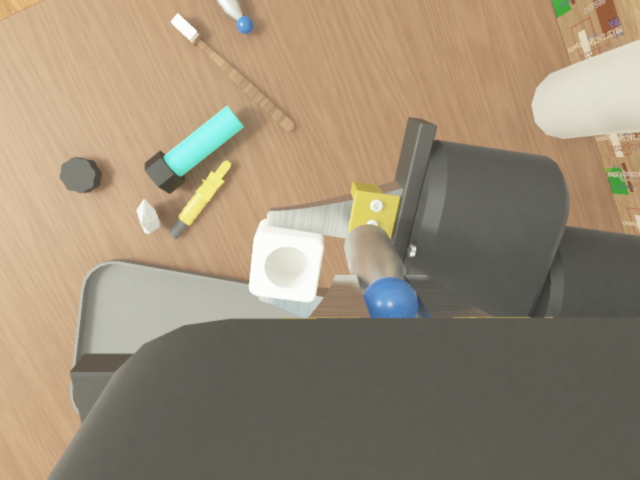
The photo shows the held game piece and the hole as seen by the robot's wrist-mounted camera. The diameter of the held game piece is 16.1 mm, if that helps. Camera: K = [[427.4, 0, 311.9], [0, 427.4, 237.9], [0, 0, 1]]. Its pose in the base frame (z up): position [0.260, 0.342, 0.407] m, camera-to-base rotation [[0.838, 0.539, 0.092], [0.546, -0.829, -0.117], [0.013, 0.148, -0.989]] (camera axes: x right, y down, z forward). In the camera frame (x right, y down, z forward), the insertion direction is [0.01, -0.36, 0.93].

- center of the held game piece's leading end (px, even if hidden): (367, 245)
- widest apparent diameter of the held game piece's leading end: 44 px
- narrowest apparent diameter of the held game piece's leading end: 39 px
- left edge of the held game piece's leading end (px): (345, 246)
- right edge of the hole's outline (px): (310, 267)
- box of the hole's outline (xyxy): [264, 246, 310, 288]
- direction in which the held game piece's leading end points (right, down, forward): [-0.03, -0.36, 0.93]
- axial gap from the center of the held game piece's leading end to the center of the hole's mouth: 10 mm
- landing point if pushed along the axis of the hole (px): (364, 234)

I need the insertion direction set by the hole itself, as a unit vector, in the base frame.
[-0.10, 0.20, -0.97]

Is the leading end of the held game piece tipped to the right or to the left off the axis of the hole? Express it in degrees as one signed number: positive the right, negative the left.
-2.1

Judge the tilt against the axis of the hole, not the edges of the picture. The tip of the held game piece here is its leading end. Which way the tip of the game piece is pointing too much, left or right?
It points too much to the left.

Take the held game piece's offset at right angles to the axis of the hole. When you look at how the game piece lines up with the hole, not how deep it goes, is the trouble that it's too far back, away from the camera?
No

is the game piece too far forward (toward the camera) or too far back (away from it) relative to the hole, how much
too far forward, 12 mm

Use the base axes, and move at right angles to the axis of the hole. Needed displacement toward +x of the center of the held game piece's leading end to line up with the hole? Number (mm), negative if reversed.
-17

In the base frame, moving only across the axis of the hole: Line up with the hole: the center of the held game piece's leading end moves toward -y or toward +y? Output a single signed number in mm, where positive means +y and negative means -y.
-27
